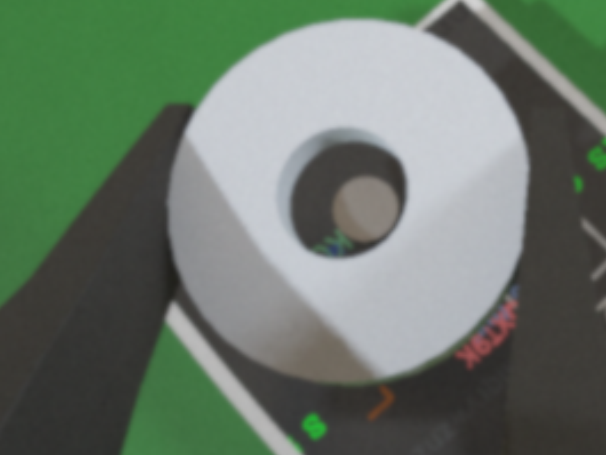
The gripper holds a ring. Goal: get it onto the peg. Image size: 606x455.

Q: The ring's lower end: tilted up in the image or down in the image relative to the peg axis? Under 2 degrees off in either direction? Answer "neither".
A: neither
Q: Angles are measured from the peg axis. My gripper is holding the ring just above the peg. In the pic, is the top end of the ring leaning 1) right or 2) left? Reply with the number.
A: 2
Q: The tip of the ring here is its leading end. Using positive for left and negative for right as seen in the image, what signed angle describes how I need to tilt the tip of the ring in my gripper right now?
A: 3°
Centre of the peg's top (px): (365, 208)
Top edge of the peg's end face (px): (367, 177)
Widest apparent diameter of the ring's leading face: 354 px
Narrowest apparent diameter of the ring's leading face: 337 px
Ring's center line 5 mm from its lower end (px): (342, 193)
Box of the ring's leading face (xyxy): [185, 39, 531, 384]
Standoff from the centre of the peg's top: 0.3 cm
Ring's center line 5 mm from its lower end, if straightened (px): (344, 193)
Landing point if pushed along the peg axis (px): (355, 208)
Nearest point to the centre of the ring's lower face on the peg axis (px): (361, 203)
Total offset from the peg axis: 0.1 cm
